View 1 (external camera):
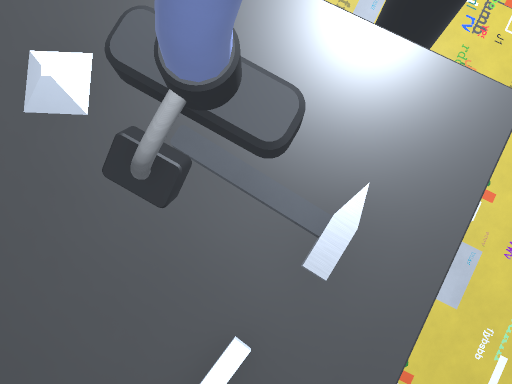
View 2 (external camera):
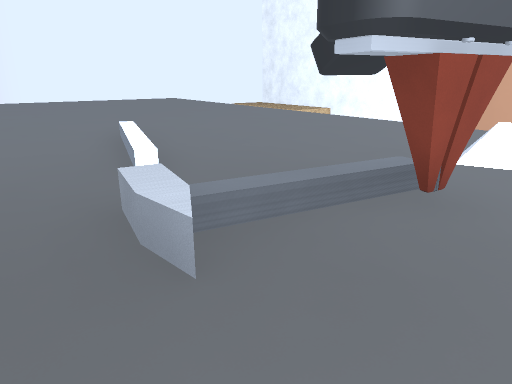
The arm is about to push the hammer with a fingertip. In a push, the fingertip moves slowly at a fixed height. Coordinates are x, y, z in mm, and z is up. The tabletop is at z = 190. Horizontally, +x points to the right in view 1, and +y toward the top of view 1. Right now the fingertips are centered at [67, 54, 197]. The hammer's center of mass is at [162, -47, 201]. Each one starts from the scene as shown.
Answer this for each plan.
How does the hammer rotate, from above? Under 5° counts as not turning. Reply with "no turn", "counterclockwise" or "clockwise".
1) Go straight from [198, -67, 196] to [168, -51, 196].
no turn
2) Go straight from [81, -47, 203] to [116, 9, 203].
clockwise
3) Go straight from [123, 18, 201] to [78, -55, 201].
counterclockwise
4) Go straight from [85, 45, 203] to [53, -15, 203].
counterclockwise
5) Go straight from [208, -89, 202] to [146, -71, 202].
clockwise
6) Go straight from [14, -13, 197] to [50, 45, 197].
clockwise
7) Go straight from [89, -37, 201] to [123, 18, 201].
clockwise
